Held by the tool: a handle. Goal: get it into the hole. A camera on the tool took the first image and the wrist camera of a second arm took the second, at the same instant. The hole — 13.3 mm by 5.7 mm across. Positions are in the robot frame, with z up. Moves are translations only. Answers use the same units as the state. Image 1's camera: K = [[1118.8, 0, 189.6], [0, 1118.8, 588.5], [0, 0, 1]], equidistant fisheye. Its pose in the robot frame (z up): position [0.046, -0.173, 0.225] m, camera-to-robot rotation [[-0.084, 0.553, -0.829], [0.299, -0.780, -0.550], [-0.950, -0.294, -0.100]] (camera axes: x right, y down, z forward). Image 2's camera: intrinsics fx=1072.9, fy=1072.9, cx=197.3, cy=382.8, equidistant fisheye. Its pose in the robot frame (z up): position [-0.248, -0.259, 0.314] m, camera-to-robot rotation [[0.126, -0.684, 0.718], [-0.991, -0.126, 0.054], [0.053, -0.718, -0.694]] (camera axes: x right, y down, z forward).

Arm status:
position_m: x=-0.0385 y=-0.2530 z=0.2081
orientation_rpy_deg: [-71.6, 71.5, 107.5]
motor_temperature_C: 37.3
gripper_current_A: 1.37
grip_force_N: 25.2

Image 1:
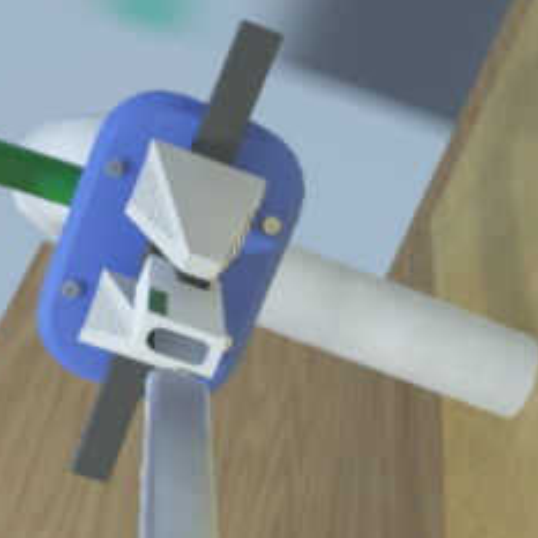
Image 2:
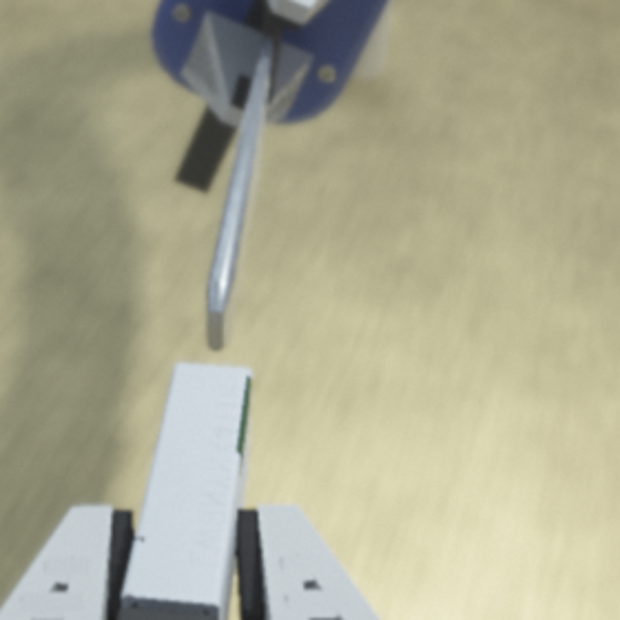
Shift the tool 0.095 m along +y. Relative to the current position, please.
x=0.0000 y=0.0950 z=0.0000
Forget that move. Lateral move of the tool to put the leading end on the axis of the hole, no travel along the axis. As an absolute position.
x=-0.0386 y=-0.2546 z=0.2075
